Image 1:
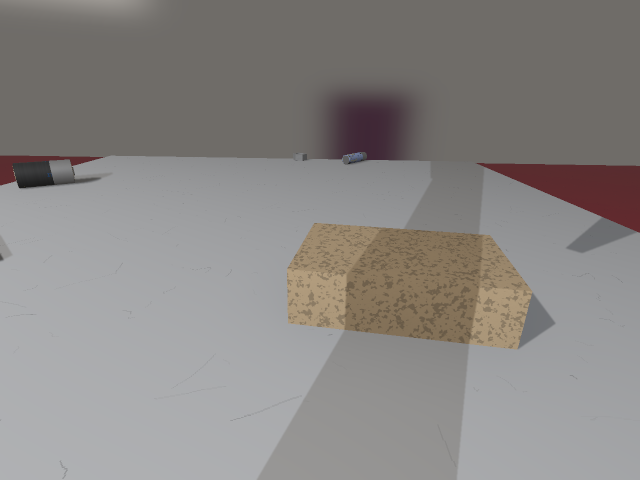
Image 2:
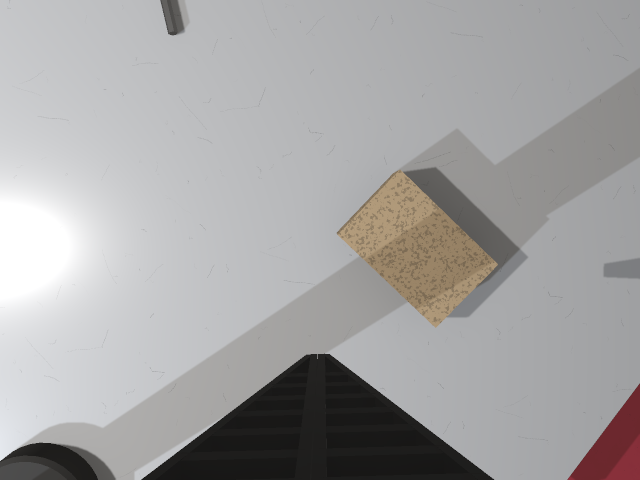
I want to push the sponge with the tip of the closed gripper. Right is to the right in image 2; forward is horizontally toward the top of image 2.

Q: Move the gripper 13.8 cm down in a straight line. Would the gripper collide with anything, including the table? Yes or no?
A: No
